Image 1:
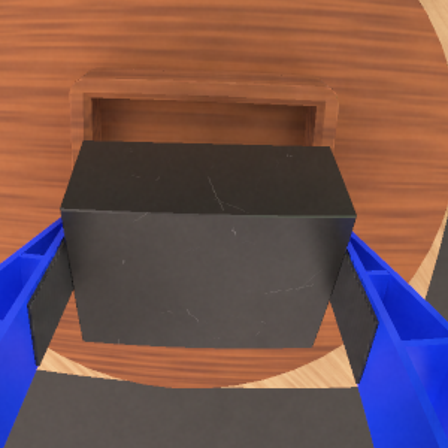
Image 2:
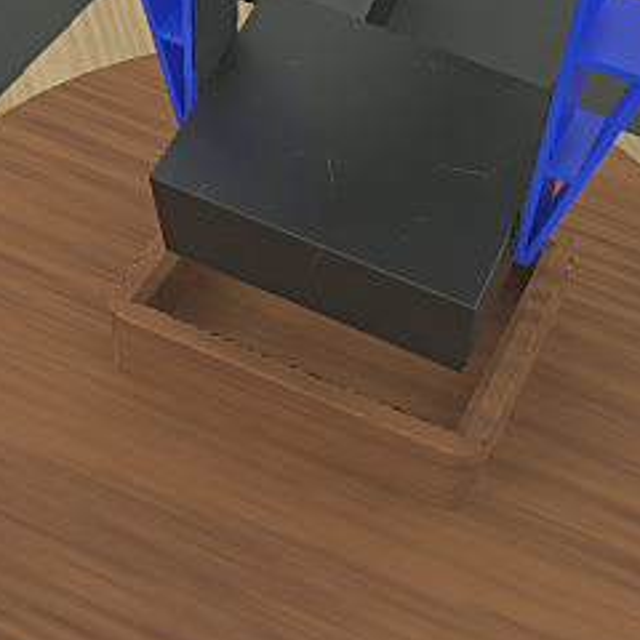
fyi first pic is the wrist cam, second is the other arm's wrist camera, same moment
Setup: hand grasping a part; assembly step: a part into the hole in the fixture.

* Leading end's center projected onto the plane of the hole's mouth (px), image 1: (204, 189)

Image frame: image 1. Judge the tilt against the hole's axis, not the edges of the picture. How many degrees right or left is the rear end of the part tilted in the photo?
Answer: 2° right.

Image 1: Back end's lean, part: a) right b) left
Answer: a
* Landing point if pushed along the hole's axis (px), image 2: (354, 275)
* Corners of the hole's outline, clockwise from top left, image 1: (89, 99), (318, 108), (298, 264), (94, 254)
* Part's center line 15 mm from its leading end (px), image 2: (363, 169)
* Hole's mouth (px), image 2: (350, 270)
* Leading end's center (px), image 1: (203, 215)
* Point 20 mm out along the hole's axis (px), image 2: (359, 197)

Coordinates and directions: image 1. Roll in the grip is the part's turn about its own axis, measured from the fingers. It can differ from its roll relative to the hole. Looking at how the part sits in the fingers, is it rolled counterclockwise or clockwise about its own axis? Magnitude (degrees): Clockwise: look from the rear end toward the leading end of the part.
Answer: 0°
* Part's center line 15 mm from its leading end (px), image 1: (203, 258)
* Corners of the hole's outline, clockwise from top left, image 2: (261, 140), (545, 245), (456, 425), (144, 297)

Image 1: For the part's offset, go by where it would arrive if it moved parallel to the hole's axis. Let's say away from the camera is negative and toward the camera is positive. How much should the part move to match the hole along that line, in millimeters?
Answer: +0.8 mm

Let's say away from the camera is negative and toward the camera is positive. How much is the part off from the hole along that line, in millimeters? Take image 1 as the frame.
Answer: -0.8 mm
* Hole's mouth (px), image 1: (200, 187)
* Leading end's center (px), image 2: (361, 213)
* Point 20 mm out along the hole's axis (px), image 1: (199, 218)
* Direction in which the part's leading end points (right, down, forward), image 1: [0.09, -0.53, 0.84]
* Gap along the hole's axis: 17.0 mm

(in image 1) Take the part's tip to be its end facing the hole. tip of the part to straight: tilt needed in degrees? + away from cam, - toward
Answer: +15°

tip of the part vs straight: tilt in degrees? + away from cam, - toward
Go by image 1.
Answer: -15°

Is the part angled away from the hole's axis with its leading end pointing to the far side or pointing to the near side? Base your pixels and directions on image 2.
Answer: Far side

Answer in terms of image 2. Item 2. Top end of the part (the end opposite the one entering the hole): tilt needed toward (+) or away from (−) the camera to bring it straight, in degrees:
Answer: -14°
